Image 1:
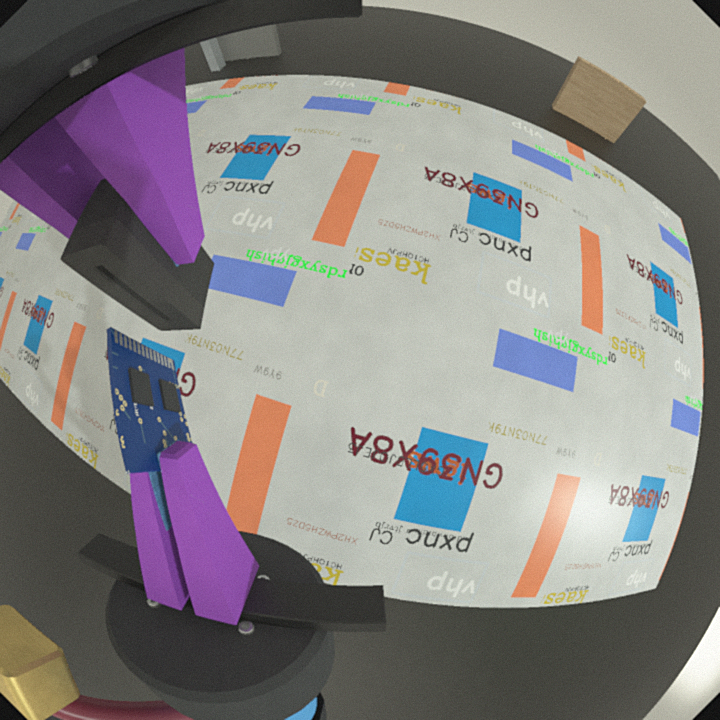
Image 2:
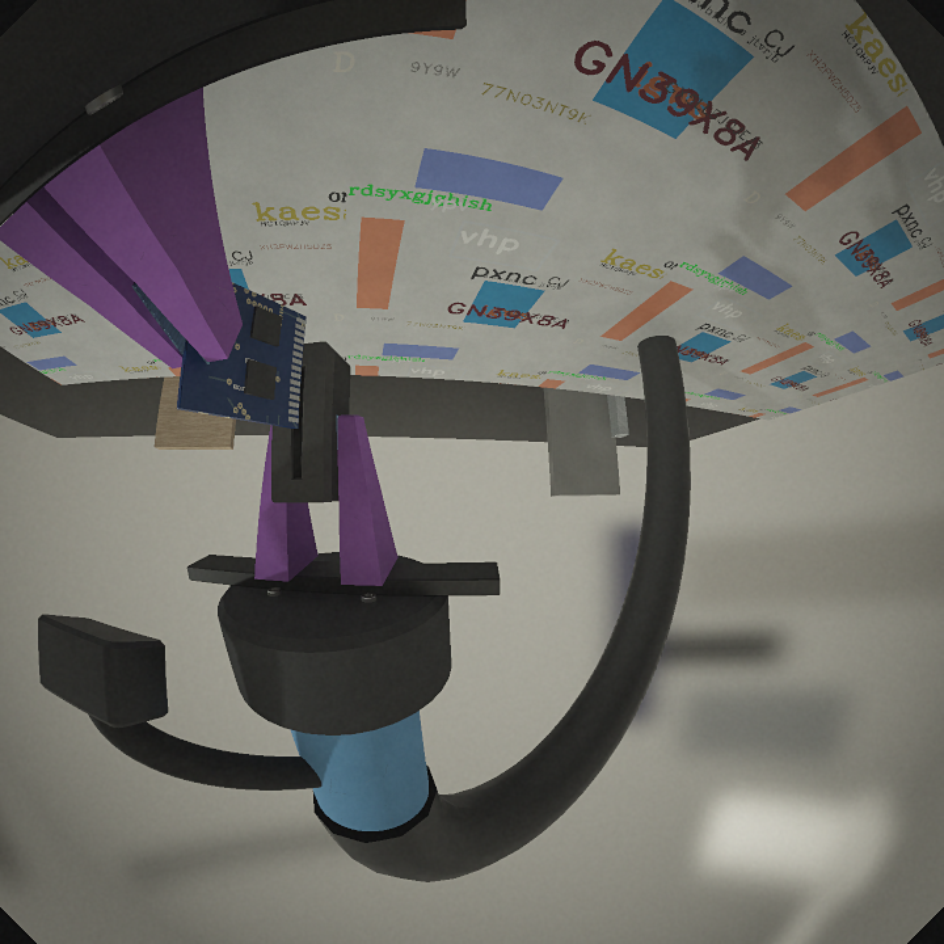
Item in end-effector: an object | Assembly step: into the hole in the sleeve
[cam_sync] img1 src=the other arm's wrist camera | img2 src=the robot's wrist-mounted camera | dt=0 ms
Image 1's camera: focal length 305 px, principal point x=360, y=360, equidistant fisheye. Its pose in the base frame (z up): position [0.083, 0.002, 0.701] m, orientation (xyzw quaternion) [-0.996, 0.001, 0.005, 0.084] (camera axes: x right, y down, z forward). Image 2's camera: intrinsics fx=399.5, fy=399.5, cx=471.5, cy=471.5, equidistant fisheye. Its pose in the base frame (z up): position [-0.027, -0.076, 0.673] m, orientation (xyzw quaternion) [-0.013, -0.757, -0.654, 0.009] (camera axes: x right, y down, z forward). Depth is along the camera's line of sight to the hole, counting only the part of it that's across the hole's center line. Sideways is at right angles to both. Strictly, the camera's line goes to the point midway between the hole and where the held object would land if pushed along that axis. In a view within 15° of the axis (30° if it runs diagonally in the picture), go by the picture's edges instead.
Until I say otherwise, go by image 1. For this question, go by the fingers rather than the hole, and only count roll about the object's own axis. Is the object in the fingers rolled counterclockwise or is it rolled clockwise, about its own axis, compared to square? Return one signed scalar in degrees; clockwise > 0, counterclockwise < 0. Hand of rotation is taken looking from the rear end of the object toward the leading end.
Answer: 0
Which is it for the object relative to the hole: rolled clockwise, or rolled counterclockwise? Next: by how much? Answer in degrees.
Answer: 0°
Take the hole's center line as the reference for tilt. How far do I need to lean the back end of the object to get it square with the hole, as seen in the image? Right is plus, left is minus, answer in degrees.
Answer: -16°
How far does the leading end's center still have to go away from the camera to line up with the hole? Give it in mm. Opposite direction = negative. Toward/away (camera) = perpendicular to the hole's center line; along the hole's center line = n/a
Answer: -11.7
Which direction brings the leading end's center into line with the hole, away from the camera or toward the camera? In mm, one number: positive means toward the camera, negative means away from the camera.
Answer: 11.7
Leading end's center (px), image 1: x=144, y=346
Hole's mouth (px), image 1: x=137, y=298
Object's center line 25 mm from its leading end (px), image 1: x=158, y=430
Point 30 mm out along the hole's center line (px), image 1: x=116, y=413
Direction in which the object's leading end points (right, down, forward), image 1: [-0.37, -0.90, 0.24]
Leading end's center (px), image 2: x=300, y=370
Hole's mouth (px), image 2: x=297, y=420
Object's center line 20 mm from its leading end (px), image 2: x=242, y=352
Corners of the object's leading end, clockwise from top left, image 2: x=303, y=318, x=307, y=316, x=298, y=428, x=294, y=429
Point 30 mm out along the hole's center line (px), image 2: x=243, y=399
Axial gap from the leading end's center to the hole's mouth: 9.2 mm
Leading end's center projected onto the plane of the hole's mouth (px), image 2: x=312, y=379
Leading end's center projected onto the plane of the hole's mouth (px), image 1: x=150, y=317
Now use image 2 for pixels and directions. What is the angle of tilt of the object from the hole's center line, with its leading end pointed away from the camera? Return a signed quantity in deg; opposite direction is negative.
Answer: -19
